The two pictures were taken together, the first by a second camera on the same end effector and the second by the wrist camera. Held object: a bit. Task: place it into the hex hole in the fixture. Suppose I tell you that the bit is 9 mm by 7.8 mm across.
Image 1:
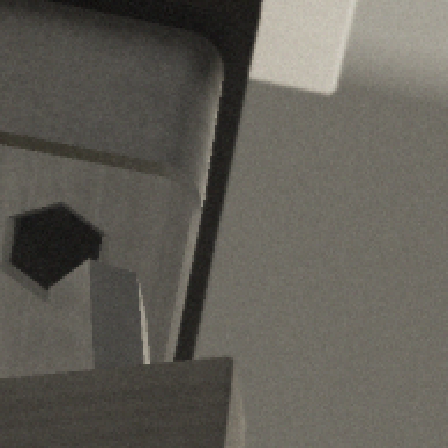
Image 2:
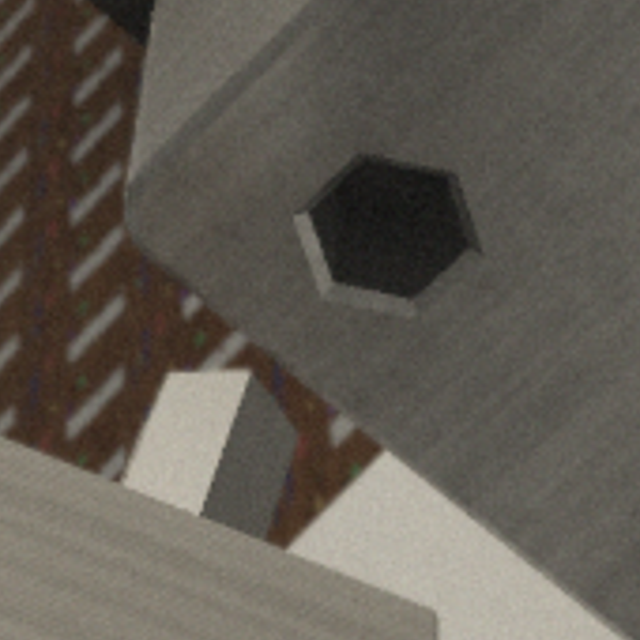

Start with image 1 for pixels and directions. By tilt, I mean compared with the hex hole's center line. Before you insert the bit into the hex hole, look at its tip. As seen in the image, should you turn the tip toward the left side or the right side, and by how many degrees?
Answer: The right side, 8 degrees

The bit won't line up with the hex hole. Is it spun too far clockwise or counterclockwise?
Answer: It's spun 19° too far counterclockwise.

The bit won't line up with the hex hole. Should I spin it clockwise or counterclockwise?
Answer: Spin it 19° clockwise.

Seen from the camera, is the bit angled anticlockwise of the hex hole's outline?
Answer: Yes

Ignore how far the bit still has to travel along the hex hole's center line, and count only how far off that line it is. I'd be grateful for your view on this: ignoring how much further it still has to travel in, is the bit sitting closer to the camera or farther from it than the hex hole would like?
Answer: closer

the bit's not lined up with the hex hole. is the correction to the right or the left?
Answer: to the left

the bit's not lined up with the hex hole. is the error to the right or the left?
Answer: to the right

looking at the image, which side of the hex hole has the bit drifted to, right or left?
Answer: right
